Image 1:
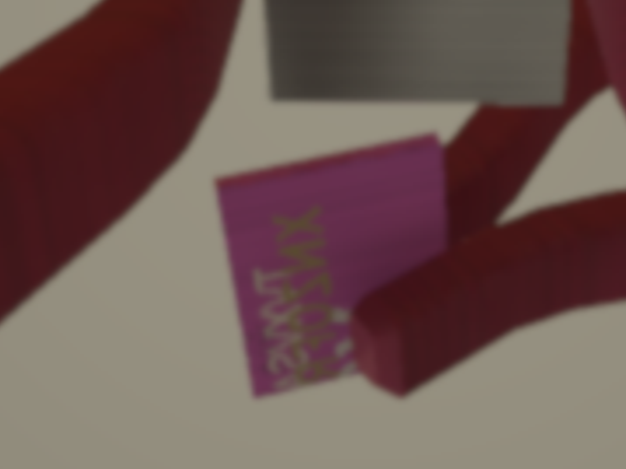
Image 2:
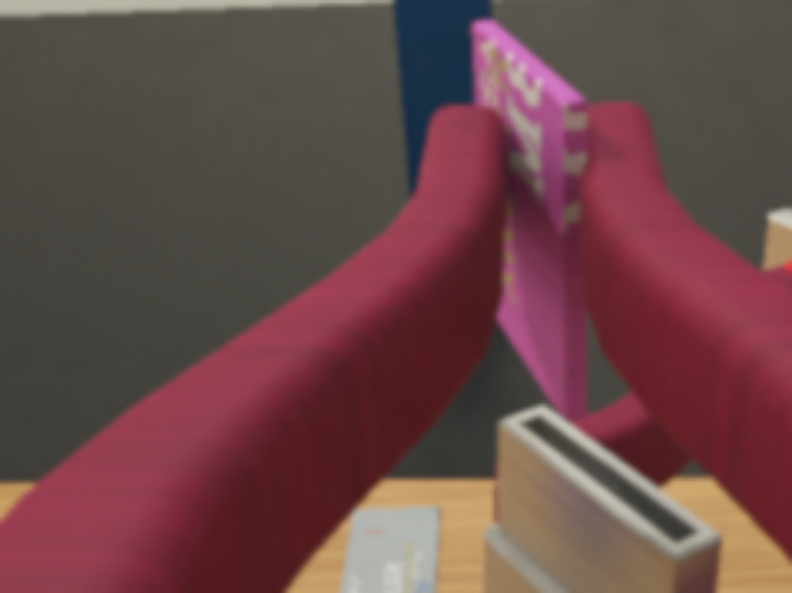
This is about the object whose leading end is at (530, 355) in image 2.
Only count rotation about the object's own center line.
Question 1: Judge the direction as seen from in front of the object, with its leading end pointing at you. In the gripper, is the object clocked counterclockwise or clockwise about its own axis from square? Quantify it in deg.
clockwise, 20.4°
